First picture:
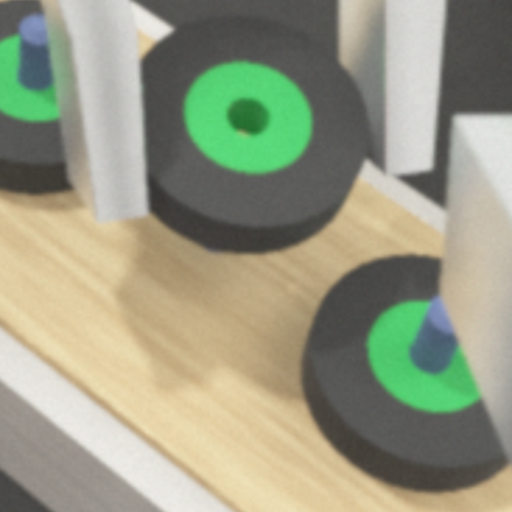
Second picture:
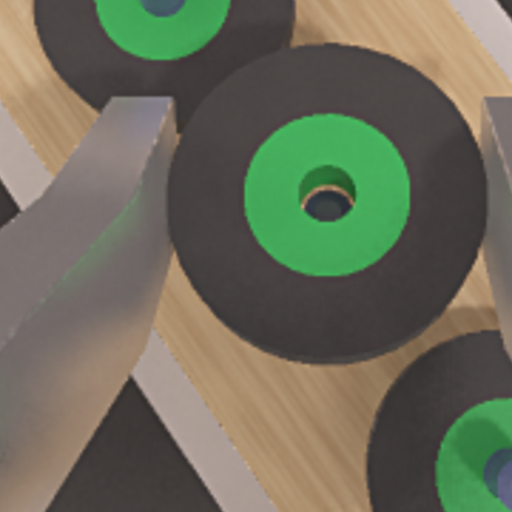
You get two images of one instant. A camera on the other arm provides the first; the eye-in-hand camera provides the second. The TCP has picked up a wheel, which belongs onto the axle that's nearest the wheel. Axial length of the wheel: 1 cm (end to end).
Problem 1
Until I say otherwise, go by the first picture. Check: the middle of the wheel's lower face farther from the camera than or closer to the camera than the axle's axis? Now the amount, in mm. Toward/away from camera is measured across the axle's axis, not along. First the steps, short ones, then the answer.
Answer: Leading end at (236, 149), axle at (234, 157)
Gap along the axis ≈ 2.2 mm
Pushed straight on, it lands at (234, 157)
Its miss has a component of 0.0 px farther from the camera
Scale that way ≈ 4.98 px/mm
Offset = 0.0 / 4.98 = 0.0 mm
Answer: 0.0 mm

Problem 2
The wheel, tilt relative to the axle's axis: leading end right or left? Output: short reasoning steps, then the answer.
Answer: Leading end at (236, 149)
10 mm back along its center line: (248, 116)
If it were straight, that would be at (245, 110)
The difference has a component of 3.9 px right
At about 6.58 px/mm, that's 3.9 / 6.58 = 0.6 mm
Its top leans asin(0.6 / 10) = 3° that way, so its leading end points left
Answer: left

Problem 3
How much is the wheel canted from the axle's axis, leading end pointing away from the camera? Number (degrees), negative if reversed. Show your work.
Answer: Leading end at (236, 149)
10 mm back along its center line: (248, 116)
If it were straight, that would be at (245, 110)
The difference has a component of 5.0 px closer to the camera
At about 5.06 px/mm, that's 5.0 / 5.06 = 1.0 mm
Its top leans asin(1.0 / 10) = 6° that way, so its leading end points farther from the camera
Answer: +6
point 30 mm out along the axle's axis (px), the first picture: (264, 33)
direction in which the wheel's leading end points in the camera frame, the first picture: [-0.12, 0.53, 0.84]
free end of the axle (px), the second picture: (328, 213)
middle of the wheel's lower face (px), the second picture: (328, 212)
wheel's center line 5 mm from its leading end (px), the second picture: (327, 203)
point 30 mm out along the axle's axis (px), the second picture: (326, 183)
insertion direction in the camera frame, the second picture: [-0.01, 0.21, 0.98]
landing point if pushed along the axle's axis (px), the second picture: (328, 214)
